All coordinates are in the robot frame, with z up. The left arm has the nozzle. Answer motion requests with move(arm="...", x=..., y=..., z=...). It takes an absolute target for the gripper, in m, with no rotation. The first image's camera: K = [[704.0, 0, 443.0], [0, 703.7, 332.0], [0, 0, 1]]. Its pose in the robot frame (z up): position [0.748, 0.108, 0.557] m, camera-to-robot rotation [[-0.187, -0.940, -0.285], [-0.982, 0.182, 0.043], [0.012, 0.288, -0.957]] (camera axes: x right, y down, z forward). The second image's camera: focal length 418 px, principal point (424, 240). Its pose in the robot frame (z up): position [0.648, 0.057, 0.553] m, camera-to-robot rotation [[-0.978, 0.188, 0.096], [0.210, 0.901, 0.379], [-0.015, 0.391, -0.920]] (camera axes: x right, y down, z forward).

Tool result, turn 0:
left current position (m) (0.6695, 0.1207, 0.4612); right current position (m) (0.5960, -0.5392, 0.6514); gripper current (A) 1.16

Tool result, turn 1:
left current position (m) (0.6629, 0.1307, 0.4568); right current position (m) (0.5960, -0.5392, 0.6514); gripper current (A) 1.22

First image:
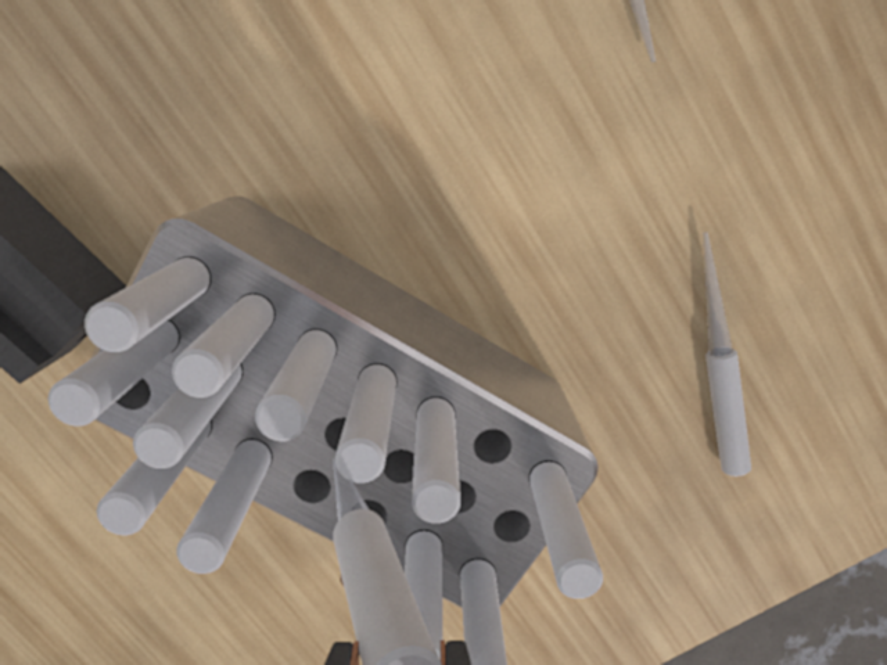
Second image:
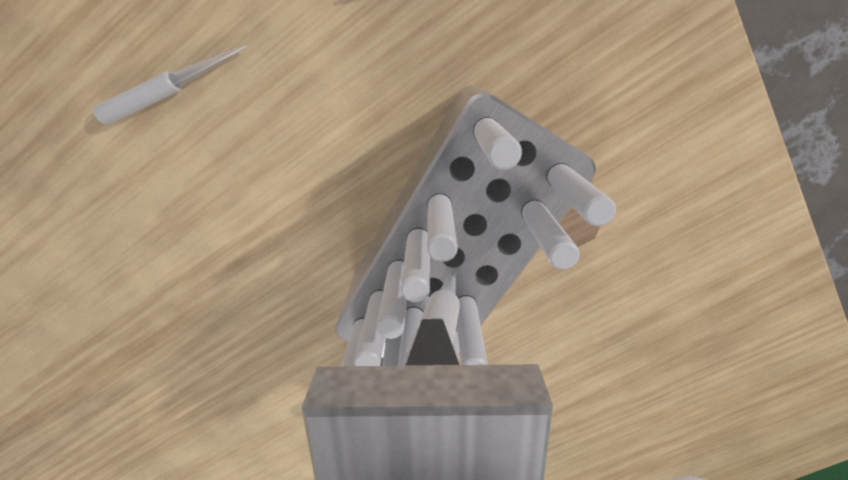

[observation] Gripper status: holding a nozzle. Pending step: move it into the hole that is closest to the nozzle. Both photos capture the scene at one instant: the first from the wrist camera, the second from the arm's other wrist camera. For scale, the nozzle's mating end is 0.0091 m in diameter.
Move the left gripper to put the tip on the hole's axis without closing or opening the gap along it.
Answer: move(arm="left", x=0.6621, y=0.1308, z=0.4568)

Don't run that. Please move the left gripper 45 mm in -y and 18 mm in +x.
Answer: move(arm="left", x=0.6809, y=0.0857, z=0.4568)

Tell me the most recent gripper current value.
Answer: 1.22 A
